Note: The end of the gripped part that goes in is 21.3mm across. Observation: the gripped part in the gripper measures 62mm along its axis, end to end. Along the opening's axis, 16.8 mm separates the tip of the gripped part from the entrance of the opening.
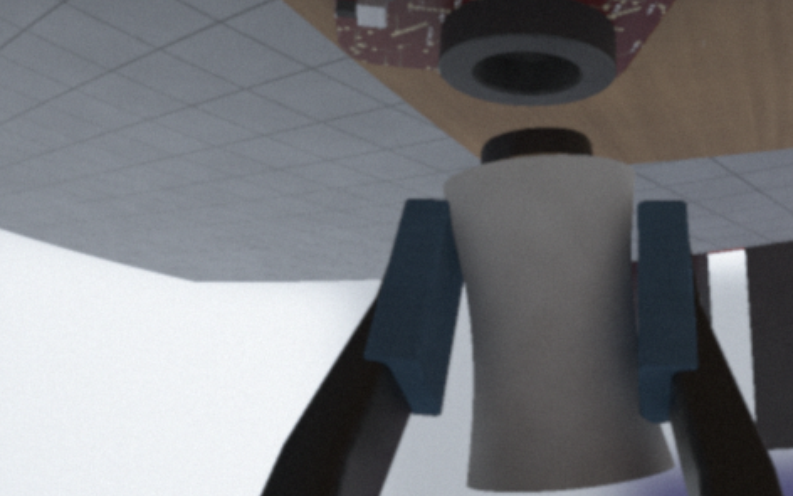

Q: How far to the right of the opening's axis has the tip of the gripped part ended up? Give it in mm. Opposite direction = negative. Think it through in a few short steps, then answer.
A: Leading end at [535, 145], opening at [527, 75]
Gap along the axis ≈ 16.8 mm
Pushed straight in, it lands at [537, 64]
Its miss has a component of 9.9 px to the right
Scale that way ≈ 4.94 px/mm
Offset = 9.9 / 4.94 = 2.0 mm
=> 2.0

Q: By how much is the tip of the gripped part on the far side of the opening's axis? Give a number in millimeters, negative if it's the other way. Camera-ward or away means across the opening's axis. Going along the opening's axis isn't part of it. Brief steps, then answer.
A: Leading end at [535, 145], opening at [527, 75]
Gap along the axis ≈ 16.8 mm
Pushed straight in, it lands at [537, 64]
Its miss has a component of 10.9 px nearer to the camera
Scale that way ≈ 1.99 px/mm
Offset = 10.9 / 1.99 = 5.5 mm
=> -5.5

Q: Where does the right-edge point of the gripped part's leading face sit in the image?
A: [588, 141]

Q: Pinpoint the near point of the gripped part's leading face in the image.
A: [536, 127]

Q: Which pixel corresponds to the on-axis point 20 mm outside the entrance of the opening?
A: [525, 168]

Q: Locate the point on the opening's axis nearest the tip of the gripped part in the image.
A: [525, 153]

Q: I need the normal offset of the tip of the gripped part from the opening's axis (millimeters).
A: 5.8 mm
